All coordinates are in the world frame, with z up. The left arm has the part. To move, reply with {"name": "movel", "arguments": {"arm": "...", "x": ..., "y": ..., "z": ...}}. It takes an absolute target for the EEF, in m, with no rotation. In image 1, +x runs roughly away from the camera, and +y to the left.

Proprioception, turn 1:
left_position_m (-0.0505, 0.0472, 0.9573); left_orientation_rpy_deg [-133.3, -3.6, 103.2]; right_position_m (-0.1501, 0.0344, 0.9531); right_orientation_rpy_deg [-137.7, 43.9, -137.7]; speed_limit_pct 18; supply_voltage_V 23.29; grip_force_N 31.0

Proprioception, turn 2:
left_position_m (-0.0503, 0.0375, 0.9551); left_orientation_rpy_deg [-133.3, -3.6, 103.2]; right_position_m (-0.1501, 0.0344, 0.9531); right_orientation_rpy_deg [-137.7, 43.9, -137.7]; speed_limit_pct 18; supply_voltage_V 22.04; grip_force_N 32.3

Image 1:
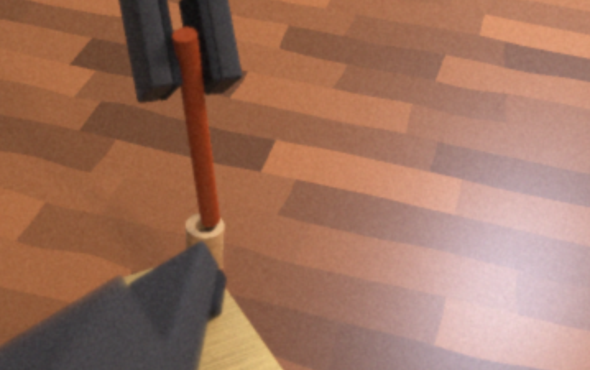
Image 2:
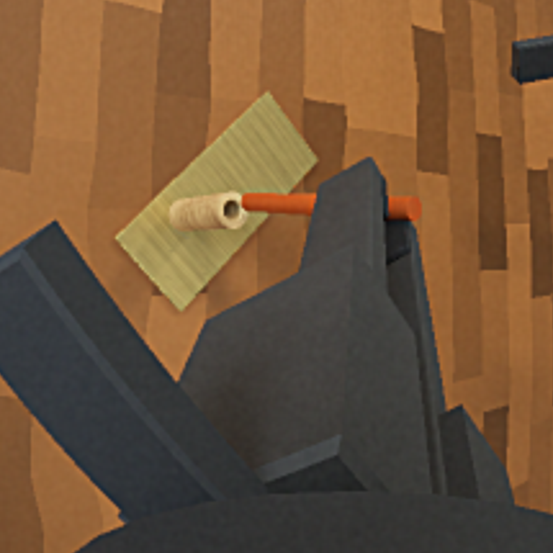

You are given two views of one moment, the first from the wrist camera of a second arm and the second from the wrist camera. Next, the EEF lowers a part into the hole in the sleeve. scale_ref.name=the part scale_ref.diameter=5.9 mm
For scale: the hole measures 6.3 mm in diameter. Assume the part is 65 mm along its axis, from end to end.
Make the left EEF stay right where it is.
{"name": "movel", "arguments": {"arm": "left", "x": -0.0503, "y": 0.0375, "z": 0.9551}}
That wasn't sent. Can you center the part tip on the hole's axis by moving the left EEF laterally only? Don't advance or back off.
{"name": "movel", "arguments": {"arm": "left", "x": -0.0469, "y": 0.0386, "z": 0.9551}}
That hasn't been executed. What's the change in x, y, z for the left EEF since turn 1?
(0.0002, -0.0097, -0.0022)
